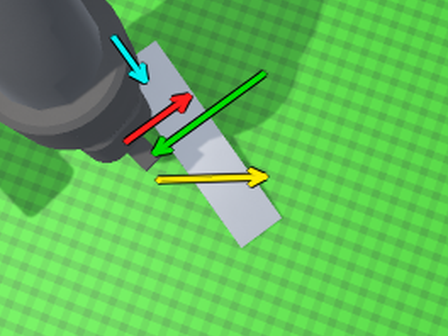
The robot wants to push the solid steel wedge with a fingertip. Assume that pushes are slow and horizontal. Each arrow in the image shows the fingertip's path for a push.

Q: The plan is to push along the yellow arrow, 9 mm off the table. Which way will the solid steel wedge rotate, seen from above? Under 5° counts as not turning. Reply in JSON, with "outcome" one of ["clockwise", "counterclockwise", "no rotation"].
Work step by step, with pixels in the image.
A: The push goes from [158, 179] to [264, 176].
In the image, it goes mostly right.
The center of mass is at [182, 122].
The push's line passes below the center of mass.
Pushing right, below the center of mass, turns it counterclockwise.
Answer: {"outcome": "counterclockwise"}
